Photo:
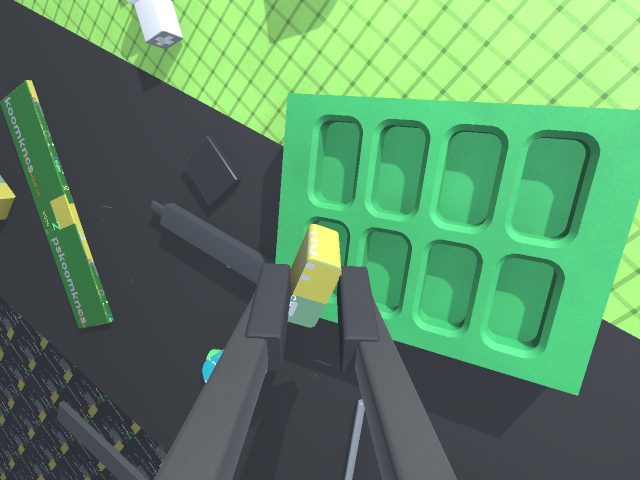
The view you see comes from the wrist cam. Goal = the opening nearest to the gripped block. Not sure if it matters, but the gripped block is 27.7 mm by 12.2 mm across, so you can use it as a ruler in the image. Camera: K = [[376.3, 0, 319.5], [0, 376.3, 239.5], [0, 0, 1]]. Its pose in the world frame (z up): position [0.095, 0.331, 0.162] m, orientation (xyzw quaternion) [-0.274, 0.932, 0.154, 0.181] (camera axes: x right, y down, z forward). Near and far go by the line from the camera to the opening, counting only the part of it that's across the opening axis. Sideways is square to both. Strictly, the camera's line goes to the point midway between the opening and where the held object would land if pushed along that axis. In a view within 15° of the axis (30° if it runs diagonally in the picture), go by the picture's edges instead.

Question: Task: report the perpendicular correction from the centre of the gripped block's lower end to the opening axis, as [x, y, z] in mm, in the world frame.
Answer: [-2.0, 4.2, 0.0]

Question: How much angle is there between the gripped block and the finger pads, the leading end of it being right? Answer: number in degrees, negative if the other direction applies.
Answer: 0

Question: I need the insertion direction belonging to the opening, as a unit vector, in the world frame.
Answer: [0.00, 0.00, -1.00]

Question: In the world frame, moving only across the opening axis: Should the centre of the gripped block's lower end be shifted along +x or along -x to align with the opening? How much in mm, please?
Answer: 2 mm -x

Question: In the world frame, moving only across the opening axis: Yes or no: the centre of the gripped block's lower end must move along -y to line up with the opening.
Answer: No

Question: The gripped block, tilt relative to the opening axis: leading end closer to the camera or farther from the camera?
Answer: Farther

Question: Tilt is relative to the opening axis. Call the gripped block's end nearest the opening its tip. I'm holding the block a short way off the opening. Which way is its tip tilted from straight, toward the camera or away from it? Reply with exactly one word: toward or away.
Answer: away

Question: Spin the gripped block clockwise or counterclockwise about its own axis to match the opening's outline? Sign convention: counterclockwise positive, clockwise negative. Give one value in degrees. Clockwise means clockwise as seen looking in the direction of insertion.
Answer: 19

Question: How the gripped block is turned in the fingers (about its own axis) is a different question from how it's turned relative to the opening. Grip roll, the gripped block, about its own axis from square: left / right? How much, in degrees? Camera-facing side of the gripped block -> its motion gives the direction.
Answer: 19 degrees right

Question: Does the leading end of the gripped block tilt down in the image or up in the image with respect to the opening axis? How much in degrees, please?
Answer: 29 degrees up

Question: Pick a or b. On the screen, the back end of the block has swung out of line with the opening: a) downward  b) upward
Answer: a

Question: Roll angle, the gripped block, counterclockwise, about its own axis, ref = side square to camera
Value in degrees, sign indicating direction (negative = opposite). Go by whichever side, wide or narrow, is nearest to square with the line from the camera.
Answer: -19
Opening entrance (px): x=323, y=260
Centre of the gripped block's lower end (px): x=312, y=256
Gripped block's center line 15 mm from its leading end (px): x=311, y=279
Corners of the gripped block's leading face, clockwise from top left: x=310, y=222, x=340, y=232, x=314, y=286, x=286, y=277
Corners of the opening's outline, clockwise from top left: x=308, y=219, x=346, y=226, x=338, y=301, x=302, y=291
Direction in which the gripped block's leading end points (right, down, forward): [0.01, -0.51, 0.86]
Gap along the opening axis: 11 mm
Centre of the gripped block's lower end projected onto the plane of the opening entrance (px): x=324, y=250
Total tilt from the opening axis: 31 degrees
